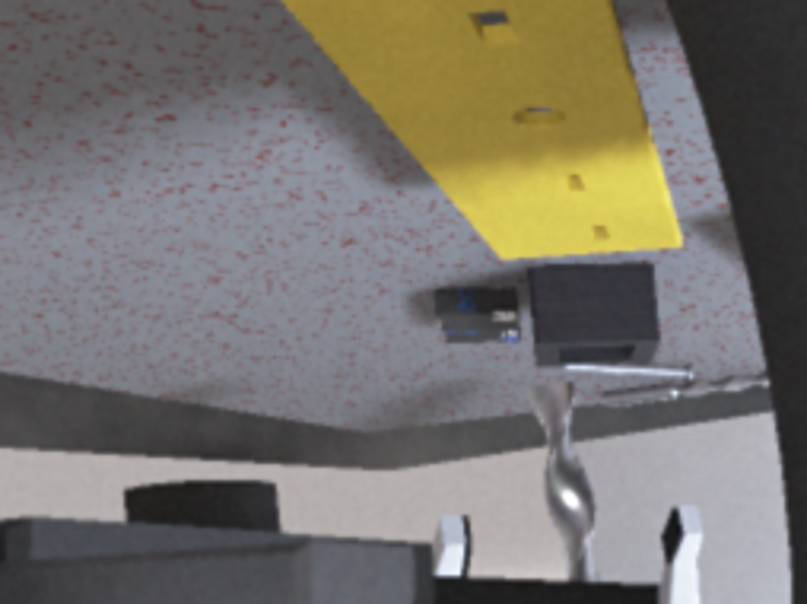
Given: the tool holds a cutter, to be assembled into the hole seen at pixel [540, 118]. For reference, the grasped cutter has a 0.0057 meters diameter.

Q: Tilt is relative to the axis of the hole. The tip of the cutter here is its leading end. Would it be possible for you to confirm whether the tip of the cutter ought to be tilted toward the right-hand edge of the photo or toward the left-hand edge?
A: It ought to be tilted toward the right-hand edge.
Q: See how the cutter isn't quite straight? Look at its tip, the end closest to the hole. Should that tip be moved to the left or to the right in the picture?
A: Right
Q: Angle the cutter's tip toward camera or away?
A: away
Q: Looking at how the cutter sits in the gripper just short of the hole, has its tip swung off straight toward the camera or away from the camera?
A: Its tip has swung 4° toward the camera.
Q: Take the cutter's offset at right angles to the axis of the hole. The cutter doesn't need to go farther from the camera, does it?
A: Yes, it does.
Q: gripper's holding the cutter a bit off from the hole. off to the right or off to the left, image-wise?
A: to the left
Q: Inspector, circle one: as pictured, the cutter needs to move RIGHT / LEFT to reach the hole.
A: Right
